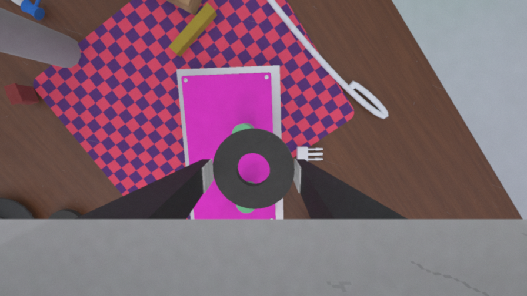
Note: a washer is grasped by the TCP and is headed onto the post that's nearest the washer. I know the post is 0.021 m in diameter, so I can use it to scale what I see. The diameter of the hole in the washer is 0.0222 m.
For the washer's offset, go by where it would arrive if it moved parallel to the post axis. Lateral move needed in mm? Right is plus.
-14.2 mm
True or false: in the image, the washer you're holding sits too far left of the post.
False
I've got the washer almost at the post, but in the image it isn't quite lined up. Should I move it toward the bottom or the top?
top
